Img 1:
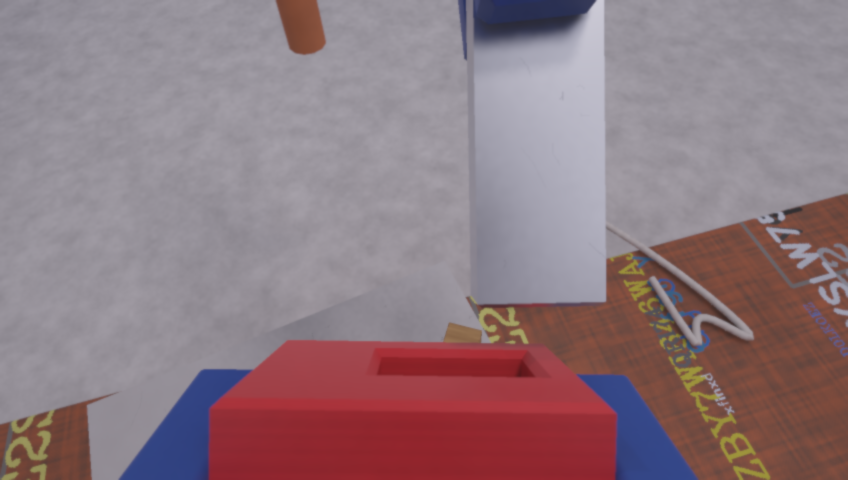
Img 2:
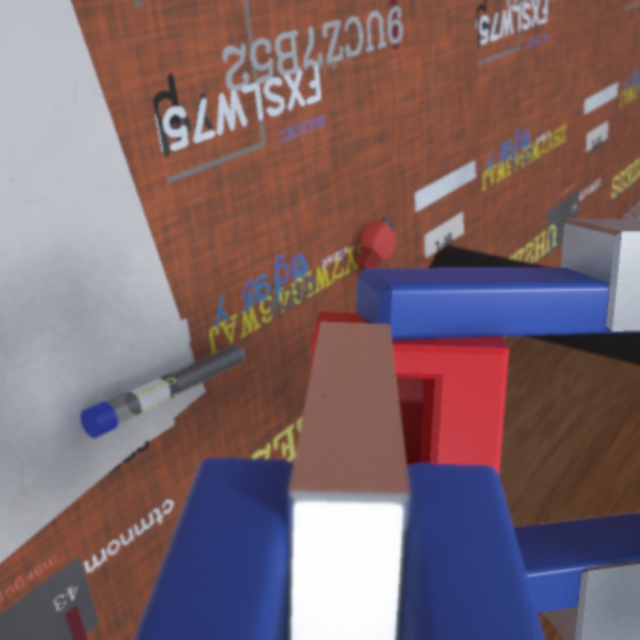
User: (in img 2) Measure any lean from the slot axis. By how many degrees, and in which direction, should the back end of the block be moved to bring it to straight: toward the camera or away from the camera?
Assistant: 2°, toward the camera

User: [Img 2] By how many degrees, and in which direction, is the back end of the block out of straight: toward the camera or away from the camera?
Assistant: 2°, away from the camera

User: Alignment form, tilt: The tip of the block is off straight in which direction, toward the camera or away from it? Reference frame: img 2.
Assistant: The tip is off straight by 2° toward the camera.

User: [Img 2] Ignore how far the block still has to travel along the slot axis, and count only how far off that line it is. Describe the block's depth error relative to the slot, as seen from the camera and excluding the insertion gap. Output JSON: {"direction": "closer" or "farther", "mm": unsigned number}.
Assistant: {"direction": "closer", "mm": 15.7}

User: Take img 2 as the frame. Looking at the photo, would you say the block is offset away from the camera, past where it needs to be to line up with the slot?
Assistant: No

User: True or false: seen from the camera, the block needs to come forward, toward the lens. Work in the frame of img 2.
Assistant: False

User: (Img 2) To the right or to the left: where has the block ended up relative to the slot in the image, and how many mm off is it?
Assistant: To the left, 6.8 mm

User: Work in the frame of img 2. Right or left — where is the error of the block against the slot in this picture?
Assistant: Left
